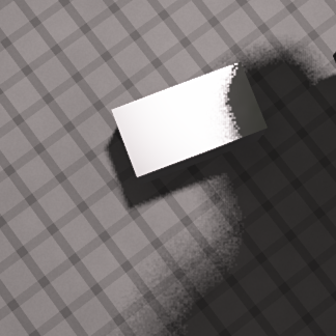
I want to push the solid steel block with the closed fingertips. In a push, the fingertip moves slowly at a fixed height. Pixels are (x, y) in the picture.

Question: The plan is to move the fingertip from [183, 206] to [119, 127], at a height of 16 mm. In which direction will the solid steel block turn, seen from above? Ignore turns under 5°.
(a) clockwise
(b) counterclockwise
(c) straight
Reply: a
